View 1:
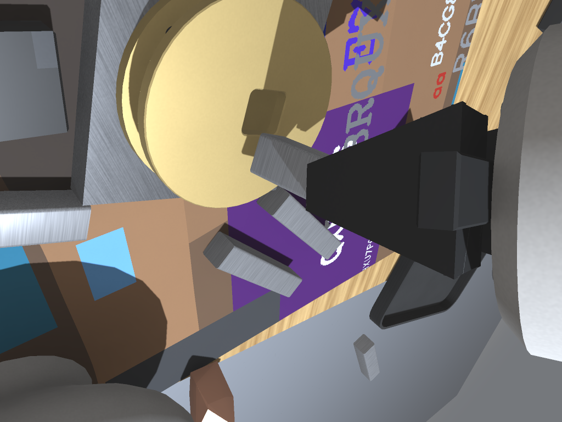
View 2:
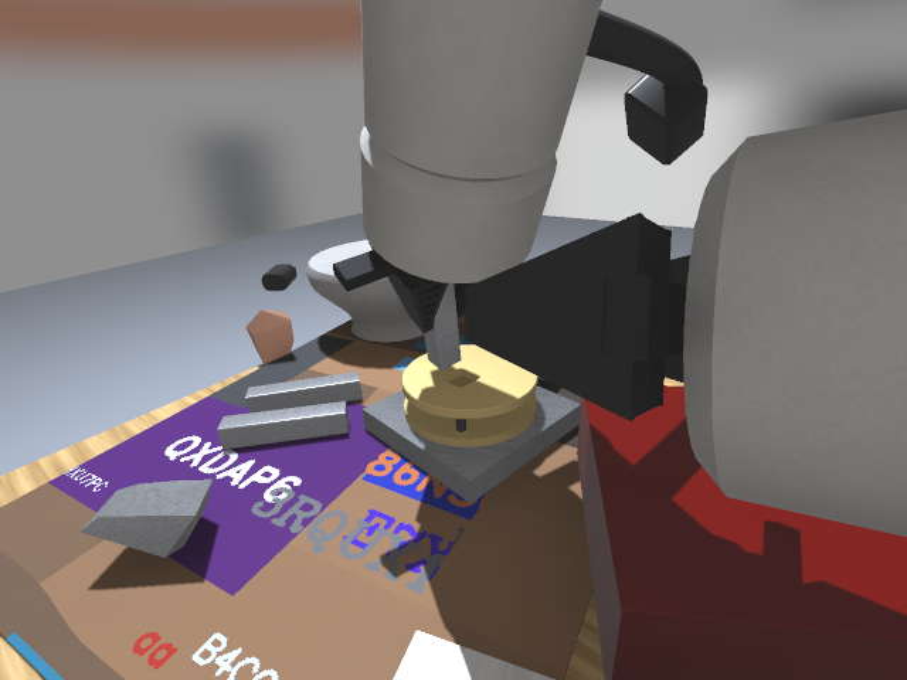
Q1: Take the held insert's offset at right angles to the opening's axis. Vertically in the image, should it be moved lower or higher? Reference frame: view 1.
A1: Higher
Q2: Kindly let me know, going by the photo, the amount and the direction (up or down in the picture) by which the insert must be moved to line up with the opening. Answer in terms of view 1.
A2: Up, 10 mm
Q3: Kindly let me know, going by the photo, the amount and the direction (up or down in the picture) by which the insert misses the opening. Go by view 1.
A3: Down, 10 mm
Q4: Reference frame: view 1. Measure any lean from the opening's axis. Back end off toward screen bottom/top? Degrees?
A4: Toward screen top, 8°
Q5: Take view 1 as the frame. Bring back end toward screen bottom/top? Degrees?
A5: Toward screen bottom, 8°
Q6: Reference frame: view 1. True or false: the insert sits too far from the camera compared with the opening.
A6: True
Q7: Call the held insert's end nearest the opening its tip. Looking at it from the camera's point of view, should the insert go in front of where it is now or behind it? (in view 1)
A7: front
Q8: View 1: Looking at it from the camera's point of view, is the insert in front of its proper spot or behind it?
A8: behind
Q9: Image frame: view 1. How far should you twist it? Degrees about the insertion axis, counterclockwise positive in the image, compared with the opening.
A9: +8
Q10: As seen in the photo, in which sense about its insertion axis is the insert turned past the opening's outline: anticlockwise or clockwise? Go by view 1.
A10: clockwise
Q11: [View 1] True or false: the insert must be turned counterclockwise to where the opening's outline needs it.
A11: True
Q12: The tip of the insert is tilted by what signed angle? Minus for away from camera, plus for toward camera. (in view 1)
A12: +5°
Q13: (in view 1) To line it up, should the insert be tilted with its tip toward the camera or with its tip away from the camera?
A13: Tilt it 5° with its tip away from the camera.
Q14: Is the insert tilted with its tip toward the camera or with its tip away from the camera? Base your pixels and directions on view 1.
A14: It's tilted 5° with its tip toward the camera.
